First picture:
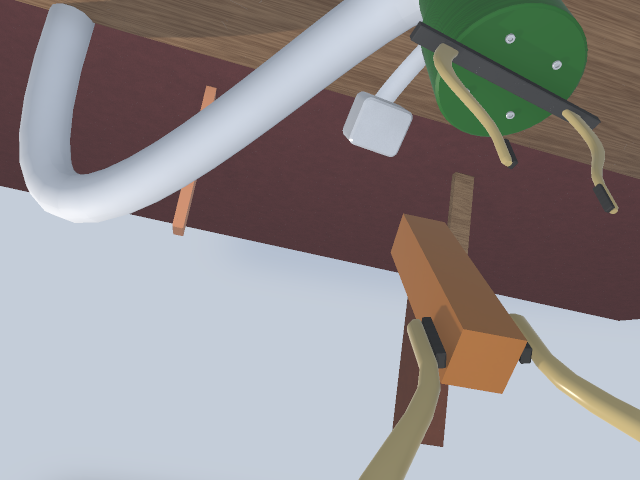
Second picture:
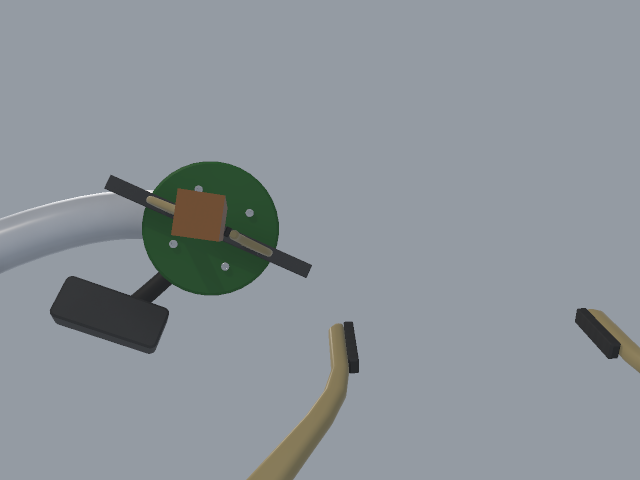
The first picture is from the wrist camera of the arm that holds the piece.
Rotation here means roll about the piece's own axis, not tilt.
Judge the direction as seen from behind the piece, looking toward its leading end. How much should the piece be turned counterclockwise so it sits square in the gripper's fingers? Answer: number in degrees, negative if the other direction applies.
+16
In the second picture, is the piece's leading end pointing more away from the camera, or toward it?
toward
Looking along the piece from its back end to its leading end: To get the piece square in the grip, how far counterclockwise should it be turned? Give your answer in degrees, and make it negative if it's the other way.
+16
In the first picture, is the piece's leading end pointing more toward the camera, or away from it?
away
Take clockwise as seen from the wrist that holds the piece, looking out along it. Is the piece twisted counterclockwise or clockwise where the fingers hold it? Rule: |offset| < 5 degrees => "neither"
clockwise
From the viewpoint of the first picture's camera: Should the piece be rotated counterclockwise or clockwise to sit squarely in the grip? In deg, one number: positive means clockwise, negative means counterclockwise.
-16
